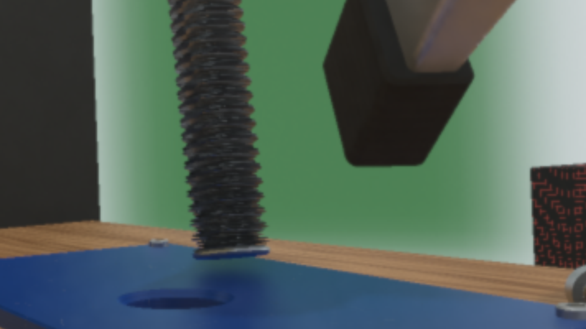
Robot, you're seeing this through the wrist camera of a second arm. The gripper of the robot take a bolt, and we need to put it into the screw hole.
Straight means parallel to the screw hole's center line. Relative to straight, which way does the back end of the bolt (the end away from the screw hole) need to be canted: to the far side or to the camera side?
Camera side

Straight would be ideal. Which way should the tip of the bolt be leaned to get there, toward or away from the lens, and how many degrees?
Away from the lens, 10.9°

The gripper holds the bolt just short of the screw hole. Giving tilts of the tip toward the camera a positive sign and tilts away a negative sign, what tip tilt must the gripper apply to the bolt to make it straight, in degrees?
-10.9°

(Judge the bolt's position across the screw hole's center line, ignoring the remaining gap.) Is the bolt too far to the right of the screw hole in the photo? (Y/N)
Y

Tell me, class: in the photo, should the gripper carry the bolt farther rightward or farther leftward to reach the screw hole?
It should carry it farther leftward.

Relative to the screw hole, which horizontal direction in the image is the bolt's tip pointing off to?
Right

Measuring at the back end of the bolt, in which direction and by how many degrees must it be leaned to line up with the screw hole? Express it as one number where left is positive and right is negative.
-3.3°

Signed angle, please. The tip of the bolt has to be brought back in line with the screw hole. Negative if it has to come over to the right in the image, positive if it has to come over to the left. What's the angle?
3.3°

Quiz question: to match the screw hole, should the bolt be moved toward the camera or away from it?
Toward it

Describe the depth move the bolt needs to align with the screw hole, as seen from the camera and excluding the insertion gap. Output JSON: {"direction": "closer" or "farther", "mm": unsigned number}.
{"direction": "closer", "mm": 31.8}
